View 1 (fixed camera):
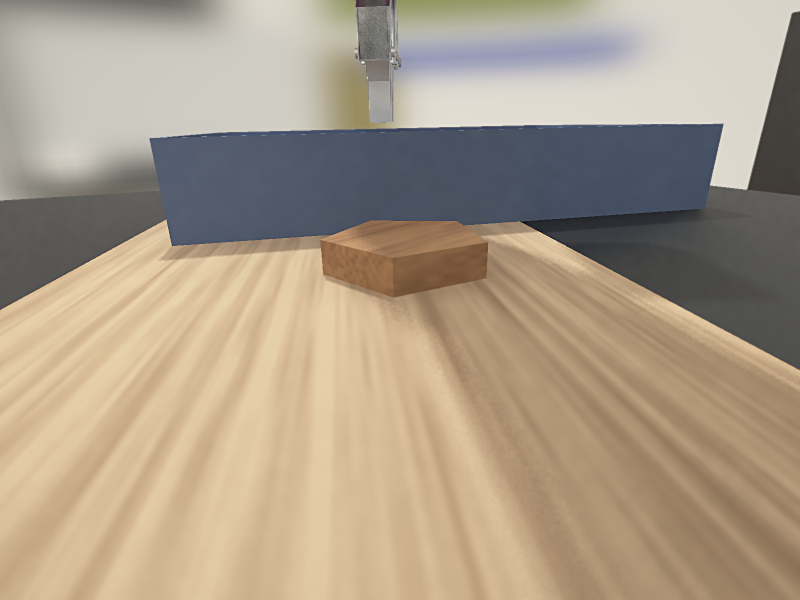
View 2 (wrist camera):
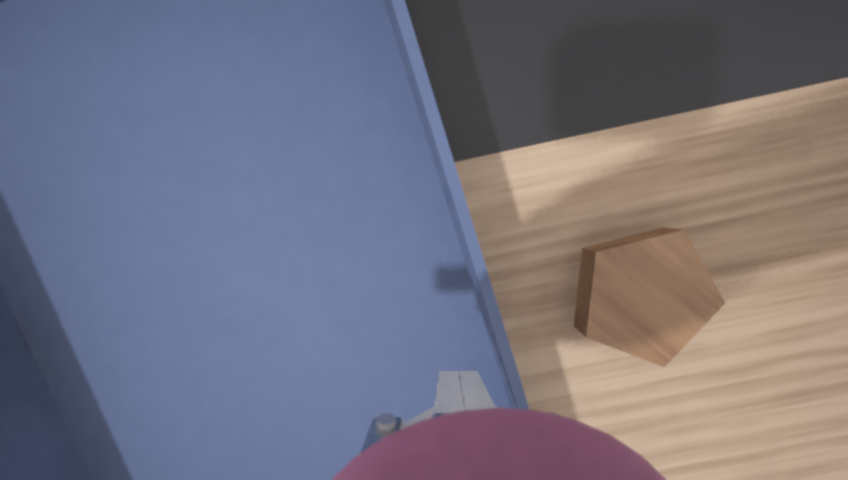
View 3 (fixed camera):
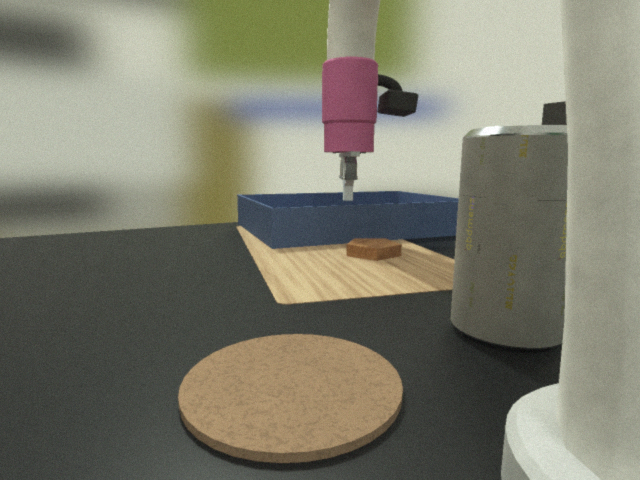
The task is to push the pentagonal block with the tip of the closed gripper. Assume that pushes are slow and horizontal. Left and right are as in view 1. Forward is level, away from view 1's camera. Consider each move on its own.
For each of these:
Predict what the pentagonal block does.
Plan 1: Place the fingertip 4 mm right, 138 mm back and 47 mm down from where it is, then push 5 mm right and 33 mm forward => It slides along with almost no turn.
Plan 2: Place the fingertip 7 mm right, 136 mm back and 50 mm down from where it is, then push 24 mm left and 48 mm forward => It slides, and turns clockwise by about 55° (seen from above).
